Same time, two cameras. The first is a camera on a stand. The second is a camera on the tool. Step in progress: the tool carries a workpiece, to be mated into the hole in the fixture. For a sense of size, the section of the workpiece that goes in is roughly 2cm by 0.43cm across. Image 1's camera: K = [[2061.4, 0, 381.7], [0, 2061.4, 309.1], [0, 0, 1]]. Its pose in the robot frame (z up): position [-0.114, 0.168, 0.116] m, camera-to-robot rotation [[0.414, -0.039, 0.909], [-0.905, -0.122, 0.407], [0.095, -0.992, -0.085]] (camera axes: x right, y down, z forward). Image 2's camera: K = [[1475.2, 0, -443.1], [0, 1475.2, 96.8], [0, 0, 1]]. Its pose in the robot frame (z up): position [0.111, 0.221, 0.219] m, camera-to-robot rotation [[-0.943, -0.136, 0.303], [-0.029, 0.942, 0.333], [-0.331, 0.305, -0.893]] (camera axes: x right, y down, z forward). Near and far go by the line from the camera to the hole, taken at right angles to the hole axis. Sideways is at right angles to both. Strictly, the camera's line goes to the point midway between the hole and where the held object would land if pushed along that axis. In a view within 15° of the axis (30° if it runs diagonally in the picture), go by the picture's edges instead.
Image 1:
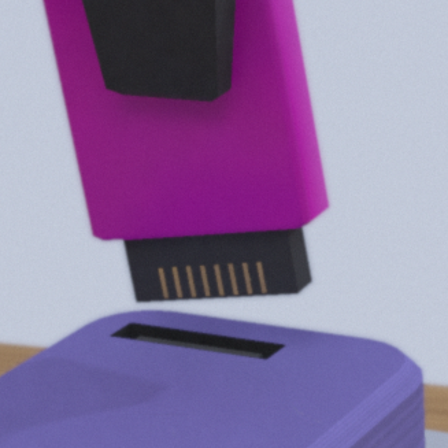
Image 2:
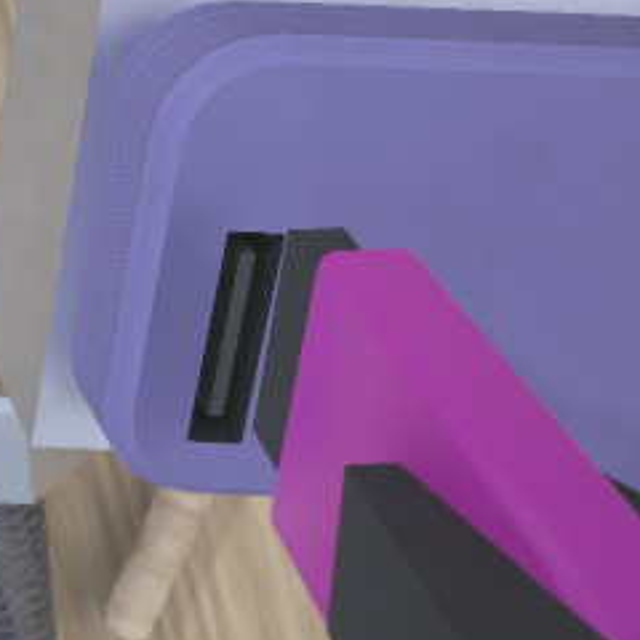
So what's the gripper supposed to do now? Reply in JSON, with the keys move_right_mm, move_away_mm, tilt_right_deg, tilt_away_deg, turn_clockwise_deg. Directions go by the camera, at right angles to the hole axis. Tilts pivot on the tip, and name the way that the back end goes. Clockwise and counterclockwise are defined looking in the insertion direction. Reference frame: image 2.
{"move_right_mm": -4.3, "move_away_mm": 2.4, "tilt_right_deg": 5, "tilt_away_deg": -6, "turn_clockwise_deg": 6}
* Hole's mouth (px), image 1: (197, 340)
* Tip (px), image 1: (223, 293)
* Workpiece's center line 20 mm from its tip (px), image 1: (189, 119)
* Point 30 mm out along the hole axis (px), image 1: (180, 83)
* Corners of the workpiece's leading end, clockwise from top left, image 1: (135, 303), (152, 291), (313, 282), (298, 295)
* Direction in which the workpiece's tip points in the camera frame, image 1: [0.16, 0.94, 0.29]
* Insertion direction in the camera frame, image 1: [0.03, 0.94, 0.35]
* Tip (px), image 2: (295, 330)
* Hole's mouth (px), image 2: (234, 340)
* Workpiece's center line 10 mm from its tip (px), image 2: (348, 410)
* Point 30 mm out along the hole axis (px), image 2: (407, 555)
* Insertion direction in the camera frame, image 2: [0.04, -0.33, 0.94]
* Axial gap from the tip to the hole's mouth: 6.8 mm
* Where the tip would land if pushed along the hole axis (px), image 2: (261, 292)
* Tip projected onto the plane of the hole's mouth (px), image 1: (227, 350)
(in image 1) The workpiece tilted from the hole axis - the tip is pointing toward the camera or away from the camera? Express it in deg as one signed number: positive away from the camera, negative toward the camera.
-4
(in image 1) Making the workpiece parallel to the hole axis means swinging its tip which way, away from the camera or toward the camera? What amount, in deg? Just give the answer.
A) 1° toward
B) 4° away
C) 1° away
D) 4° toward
B
